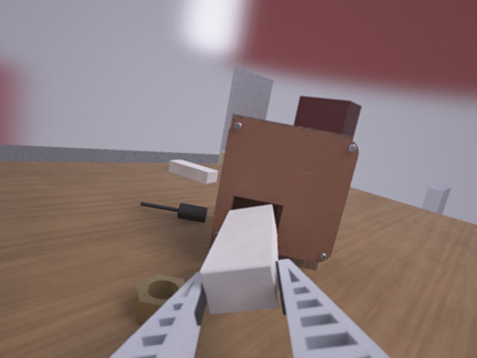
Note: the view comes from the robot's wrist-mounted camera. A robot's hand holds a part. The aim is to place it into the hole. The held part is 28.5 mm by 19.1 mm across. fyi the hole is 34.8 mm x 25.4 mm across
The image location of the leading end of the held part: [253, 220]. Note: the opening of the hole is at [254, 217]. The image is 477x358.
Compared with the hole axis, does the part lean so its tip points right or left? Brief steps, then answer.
Tip at [253, 220]
50 mm back along its center line: [246, 254]
If it were straight, that would be at [250, 255]
The difference has a component of 3.8 px left
At about 2.02 px/mm, that's 3.8 / 2.02 = 1.9 mm
Its tail end leans asin(1.9 / 50) = 2° that way, so its tip points right
=> Right
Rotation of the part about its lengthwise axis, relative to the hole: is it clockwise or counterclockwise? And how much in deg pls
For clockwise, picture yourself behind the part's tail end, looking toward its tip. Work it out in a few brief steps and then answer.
Across its tip, its midline runs from [233, 223] to [273, 218]
Matched to the hole, that would run from [233, 216] to [273, 225]
So it's rolled about 21° counterclockwise
=> 21° counterclockwise
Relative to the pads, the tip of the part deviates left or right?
Right
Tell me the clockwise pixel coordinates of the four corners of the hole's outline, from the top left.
[233, 195], [283, 205], [275, 239], [227, 229]
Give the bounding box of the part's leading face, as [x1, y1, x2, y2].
[231, 205, 275, 235]
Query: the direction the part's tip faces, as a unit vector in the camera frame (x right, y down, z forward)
[0.11, -0.19, 0.98]
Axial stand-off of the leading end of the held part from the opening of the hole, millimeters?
7.0 mm
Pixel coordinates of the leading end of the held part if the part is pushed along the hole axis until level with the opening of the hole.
[253, 217]
